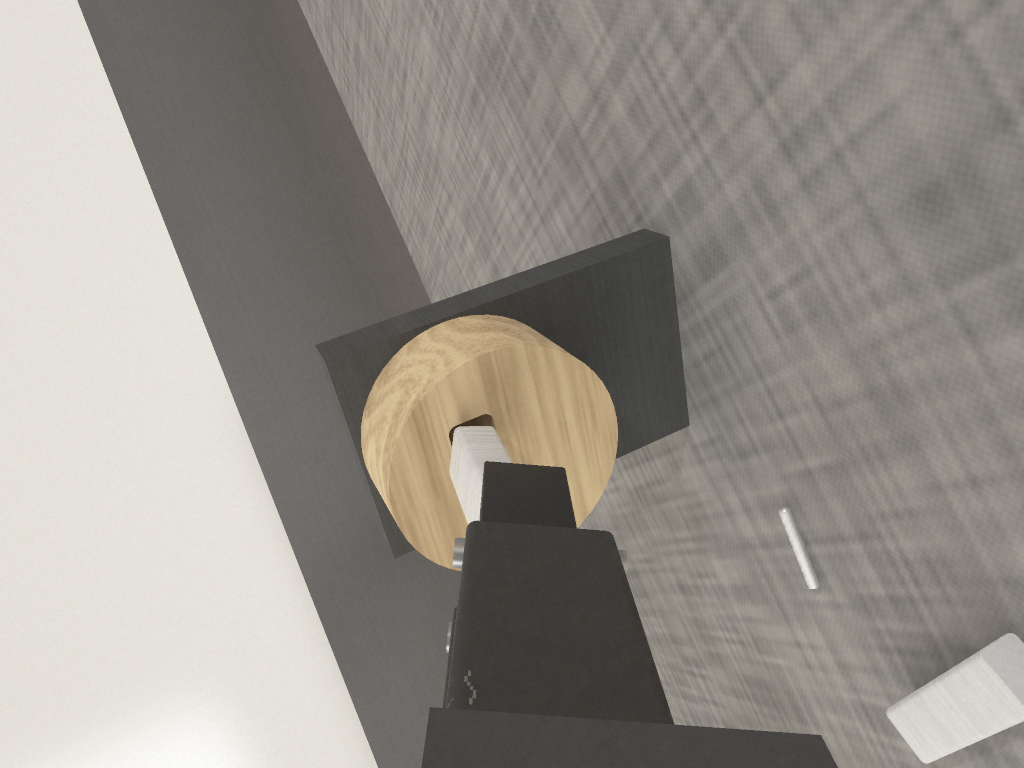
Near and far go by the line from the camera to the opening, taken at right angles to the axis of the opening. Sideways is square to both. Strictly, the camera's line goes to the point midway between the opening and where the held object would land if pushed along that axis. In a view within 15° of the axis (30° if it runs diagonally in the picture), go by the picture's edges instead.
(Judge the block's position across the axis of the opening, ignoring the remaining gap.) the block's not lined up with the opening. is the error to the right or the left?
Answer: to the left
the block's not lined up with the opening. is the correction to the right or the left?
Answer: to the right
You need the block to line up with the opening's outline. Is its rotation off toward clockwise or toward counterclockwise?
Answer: It's off toward clockwise.
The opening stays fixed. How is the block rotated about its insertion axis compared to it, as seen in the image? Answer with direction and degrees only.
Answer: clockwise 19 degrees
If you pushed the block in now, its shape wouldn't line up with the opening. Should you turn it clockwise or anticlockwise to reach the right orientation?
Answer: Turn it anticlockwise.
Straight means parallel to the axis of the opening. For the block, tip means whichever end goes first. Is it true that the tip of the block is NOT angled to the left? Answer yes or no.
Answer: yes
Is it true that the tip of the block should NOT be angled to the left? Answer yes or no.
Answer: no
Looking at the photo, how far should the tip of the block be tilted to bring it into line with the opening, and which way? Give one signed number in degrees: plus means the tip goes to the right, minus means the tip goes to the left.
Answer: -9°
